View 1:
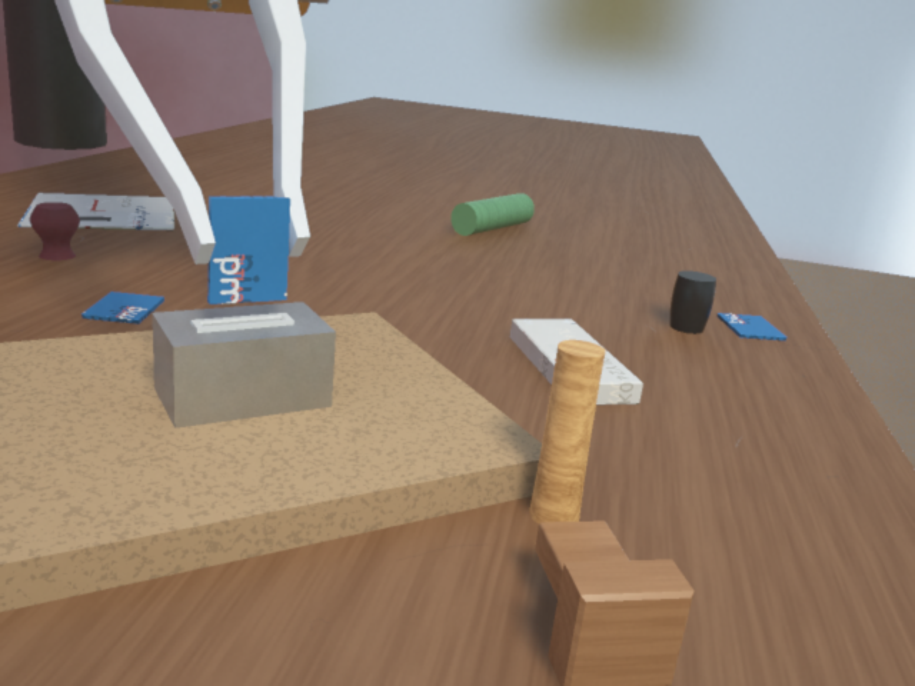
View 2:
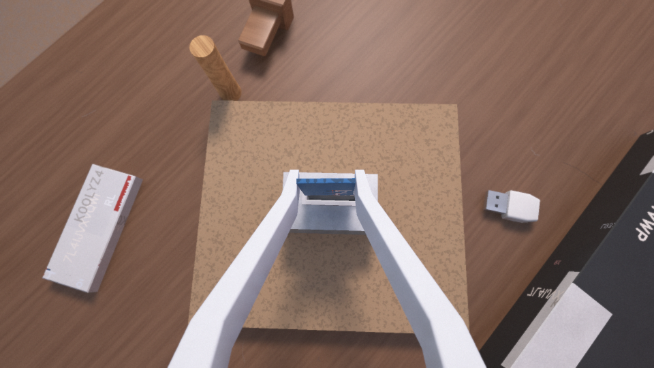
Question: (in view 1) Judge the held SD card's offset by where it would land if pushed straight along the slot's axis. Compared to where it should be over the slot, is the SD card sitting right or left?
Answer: right
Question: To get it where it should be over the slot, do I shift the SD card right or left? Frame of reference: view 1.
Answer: left
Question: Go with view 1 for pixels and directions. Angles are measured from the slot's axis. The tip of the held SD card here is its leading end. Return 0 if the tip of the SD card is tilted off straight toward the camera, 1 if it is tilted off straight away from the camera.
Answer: 0
